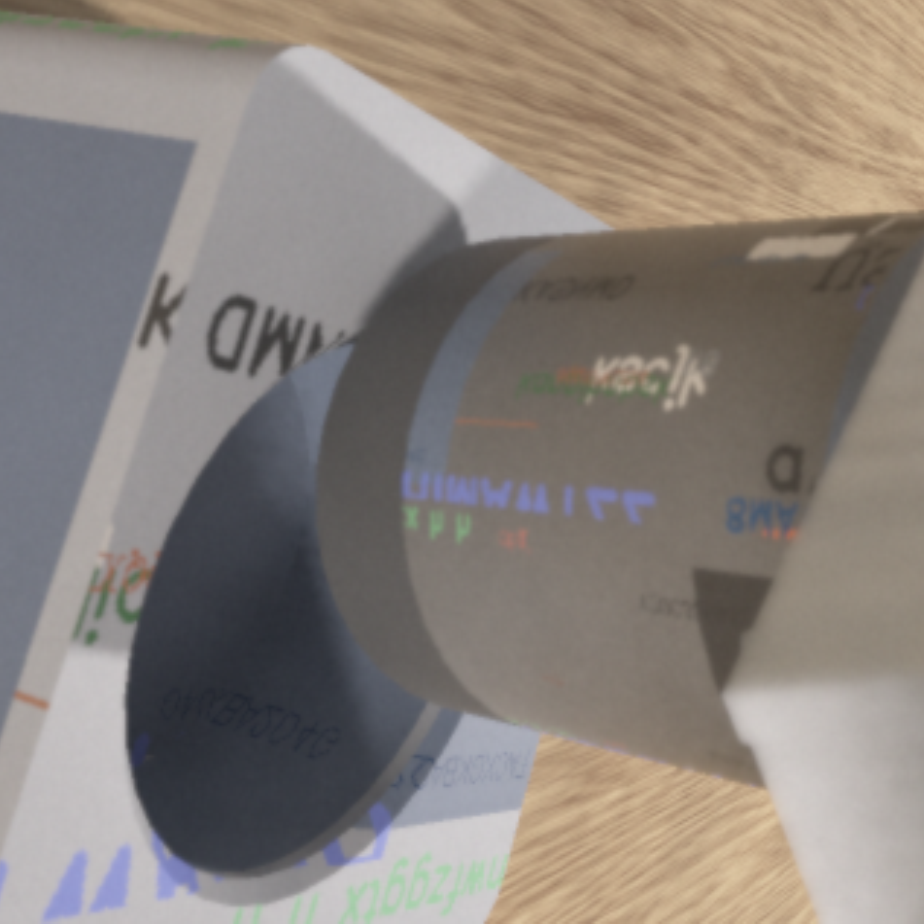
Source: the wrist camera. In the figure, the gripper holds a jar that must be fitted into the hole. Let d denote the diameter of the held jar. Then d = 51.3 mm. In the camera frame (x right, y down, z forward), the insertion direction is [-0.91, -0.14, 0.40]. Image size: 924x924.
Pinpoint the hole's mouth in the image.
(353, 606)
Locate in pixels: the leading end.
(505, 469)
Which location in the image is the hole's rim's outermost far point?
(487, 630)
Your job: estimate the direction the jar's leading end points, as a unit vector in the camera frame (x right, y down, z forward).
[-0.77, 0.05, 0.63]
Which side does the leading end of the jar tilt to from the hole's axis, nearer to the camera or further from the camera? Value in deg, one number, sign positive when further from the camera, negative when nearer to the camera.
18
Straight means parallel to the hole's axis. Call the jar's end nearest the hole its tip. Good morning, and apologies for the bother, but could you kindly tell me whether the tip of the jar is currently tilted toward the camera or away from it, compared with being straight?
Away
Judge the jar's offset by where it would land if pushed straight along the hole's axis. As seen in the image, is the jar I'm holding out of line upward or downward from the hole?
upward
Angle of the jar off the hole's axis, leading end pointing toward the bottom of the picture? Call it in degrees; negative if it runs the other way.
5
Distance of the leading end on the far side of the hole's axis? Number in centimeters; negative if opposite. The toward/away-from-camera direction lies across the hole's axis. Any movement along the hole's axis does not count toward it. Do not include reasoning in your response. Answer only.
0.67
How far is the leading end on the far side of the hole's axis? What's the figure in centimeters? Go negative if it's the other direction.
0.67
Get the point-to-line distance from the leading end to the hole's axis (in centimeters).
1.93 cm
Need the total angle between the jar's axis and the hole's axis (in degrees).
19 degrees
